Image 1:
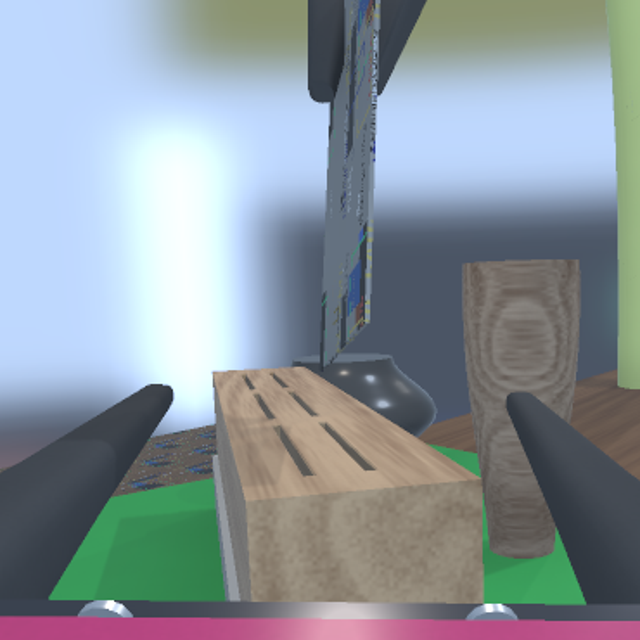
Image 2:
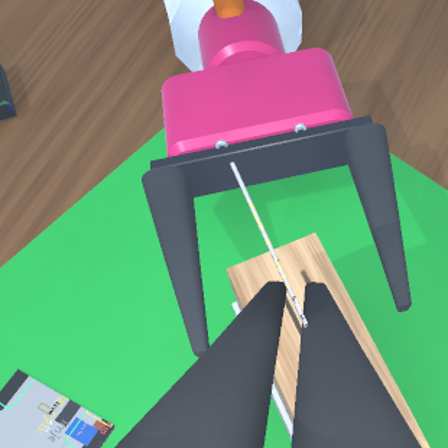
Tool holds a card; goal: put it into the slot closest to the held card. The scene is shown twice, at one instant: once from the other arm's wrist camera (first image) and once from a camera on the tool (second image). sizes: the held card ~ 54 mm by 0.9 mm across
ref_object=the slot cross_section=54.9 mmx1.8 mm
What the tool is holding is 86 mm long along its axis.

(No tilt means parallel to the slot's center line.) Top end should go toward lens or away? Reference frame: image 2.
away

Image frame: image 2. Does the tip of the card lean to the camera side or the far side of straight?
It leans to the far side, by 16°.

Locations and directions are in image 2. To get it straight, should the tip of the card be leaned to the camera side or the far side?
Lean it 16° to the camera side.

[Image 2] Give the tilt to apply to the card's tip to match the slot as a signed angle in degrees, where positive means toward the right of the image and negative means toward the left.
-2°

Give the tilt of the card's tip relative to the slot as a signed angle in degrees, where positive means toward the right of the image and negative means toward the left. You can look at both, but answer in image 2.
+2°

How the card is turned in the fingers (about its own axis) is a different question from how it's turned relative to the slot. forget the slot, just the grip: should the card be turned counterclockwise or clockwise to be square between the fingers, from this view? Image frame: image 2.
clockwise

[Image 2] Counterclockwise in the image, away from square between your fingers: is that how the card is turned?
Yes
